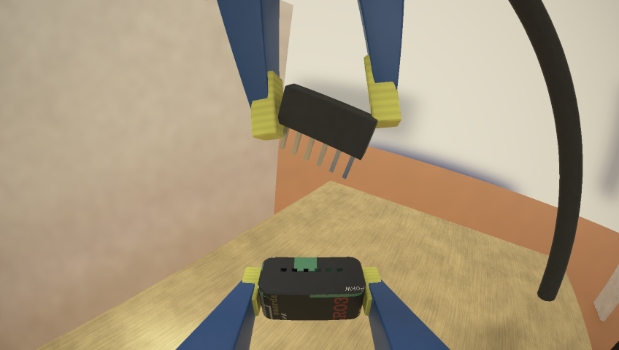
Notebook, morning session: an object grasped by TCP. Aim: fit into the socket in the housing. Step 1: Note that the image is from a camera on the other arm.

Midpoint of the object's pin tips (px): (312, 162)
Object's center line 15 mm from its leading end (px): (324, 124)
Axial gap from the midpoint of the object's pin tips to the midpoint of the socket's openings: 0.0511 m
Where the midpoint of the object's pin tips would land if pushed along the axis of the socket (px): (311, 269)
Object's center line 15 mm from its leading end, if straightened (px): (312, 120)

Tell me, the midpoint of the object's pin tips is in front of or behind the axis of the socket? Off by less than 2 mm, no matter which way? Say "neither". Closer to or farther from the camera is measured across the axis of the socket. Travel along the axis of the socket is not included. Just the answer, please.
neither

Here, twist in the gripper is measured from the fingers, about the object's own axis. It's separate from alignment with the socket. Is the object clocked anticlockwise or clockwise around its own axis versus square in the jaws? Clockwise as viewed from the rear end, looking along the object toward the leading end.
Clockwise

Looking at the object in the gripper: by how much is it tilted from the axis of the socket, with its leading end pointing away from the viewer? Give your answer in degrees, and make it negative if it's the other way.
12

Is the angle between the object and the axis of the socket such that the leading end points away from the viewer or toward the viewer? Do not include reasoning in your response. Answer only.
Away

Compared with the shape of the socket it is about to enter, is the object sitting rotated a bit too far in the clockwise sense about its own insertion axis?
Yes

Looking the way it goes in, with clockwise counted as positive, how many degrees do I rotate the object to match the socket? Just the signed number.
-23
